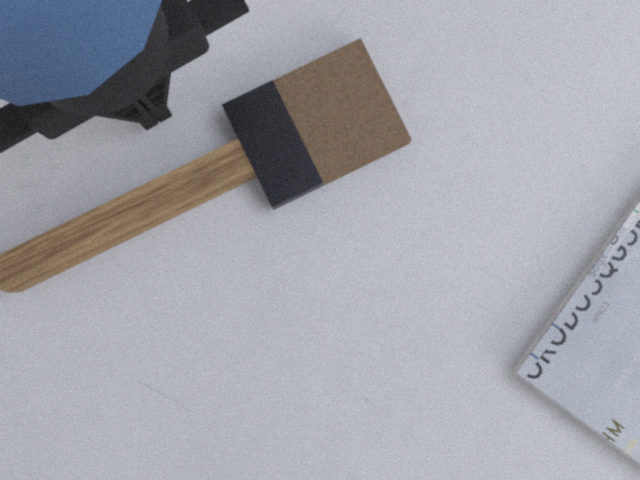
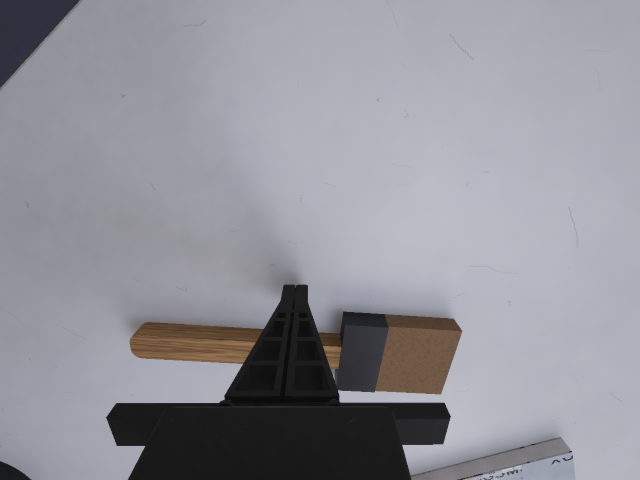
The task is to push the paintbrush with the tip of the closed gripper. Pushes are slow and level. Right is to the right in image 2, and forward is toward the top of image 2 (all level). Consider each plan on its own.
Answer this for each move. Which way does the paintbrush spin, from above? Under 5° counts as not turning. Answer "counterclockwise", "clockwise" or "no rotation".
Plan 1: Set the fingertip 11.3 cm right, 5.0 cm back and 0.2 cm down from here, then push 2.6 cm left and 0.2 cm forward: no rotation
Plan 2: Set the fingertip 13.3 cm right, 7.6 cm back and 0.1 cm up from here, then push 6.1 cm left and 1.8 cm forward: no rotation
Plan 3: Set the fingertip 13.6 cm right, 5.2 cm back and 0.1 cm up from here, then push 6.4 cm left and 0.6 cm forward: no rotation
